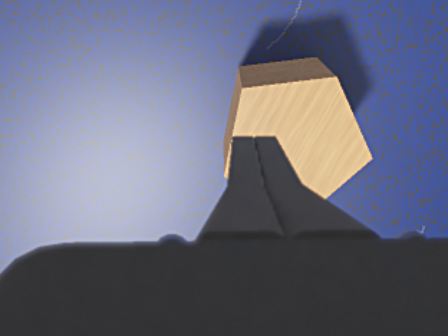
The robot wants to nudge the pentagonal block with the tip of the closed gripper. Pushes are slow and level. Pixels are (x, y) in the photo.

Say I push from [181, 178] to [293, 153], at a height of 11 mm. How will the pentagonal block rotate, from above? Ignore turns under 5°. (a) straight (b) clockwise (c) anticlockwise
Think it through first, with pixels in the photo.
In the photo, it goes mostly right.
The center of mass is at [288, 127]. Projected to the push's height, it's at [285, 120].
The push's line passes below the center of mass.
Pushing right, below the center of mass, turns it counterclockwise.
Answer: c
